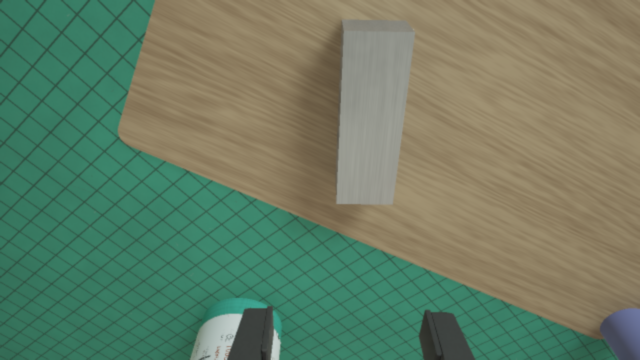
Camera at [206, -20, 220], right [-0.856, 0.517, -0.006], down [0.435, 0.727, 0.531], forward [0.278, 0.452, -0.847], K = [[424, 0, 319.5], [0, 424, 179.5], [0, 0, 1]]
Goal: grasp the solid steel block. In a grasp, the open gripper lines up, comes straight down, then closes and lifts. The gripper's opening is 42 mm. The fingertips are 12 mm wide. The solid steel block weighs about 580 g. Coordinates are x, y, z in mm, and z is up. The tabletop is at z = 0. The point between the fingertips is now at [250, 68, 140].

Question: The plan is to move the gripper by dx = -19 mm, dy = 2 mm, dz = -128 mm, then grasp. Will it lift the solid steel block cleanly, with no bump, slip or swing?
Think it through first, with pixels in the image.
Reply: Open fingertips: [329, 114] and [409, 116]
Their height above the table: 12 mm
Way in: clear.
The fingers overlap it by 12 mm from their tips.
Width at the pads: 31 mm
Once gripped, the pads press on it head-on.
Weight: about 580 g
Center of mass: [368, 118], 2 mm horizontally from the middle of where it's gripped
The pads can hold that.
Answer: Yes.
